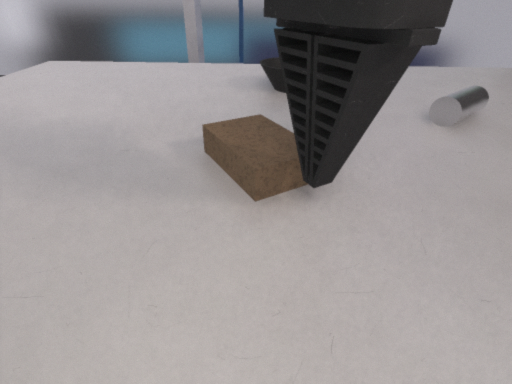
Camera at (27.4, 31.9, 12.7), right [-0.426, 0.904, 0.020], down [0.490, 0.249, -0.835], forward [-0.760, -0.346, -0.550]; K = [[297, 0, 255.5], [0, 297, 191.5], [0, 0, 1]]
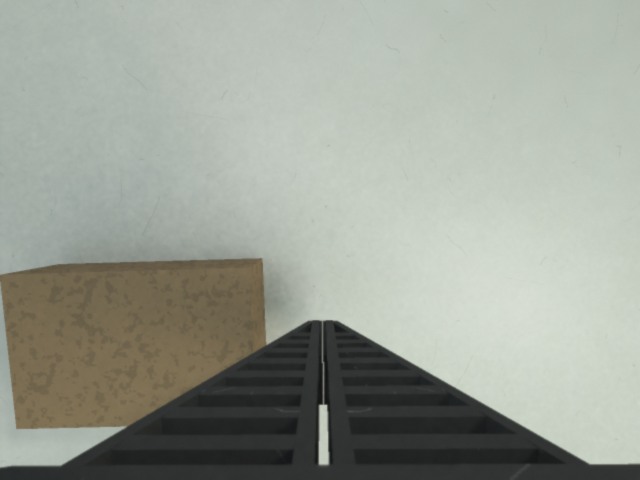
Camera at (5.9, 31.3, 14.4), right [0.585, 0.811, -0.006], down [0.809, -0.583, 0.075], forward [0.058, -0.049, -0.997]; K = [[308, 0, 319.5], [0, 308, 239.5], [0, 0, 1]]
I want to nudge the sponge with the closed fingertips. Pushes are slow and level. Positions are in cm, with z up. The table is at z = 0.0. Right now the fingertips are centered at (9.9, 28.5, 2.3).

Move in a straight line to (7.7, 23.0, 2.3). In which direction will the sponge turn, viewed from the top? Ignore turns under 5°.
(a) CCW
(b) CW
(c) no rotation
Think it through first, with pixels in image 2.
The push goes from (322, 338) to (182, 371).
In image 2, it goes mostly left.
The center of mass is at (149, 336). Projected to the push's height, it's at (136, 345).
The push's line passes below the center of mass.
Pushing left, below the center of mass, turns it clockwise.
Answer: b

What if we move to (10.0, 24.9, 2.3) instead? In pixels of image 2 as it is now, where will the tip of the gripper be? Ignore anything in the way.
(253, 390)

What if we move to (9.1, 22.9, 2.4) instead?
(201, 402)
